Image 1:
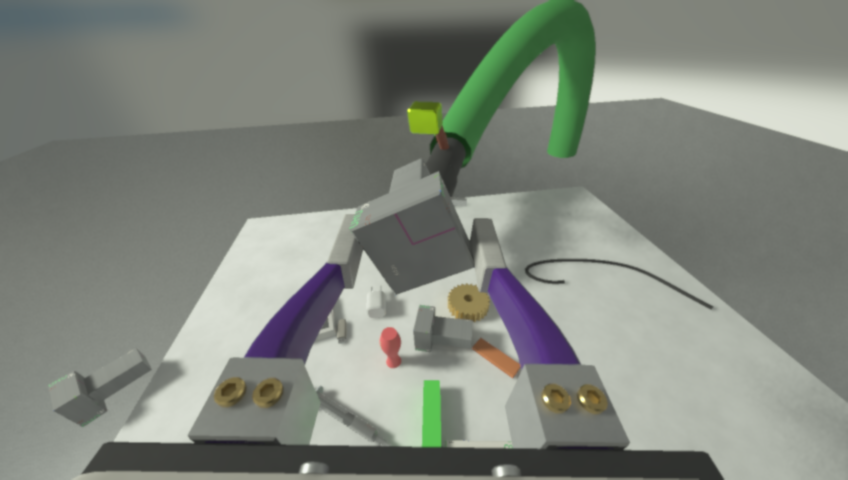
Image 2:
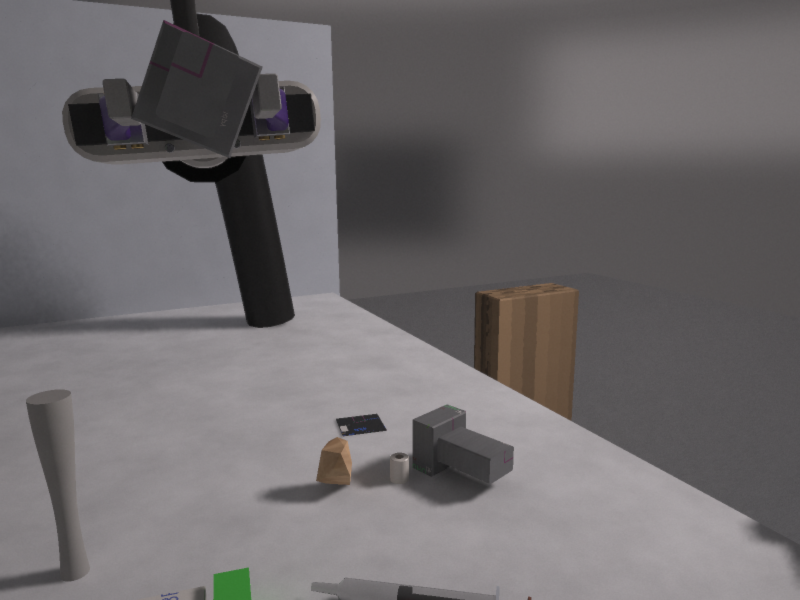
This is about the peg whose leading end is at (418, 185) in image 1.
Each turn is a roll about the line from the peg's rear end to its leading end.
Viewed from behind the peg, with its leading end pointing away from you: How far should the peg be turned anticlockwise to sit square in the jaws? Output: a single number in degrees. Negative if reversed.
-27
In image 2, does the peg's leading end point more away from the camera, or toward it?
Toward
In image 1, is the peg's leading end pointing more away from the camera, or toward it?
Away
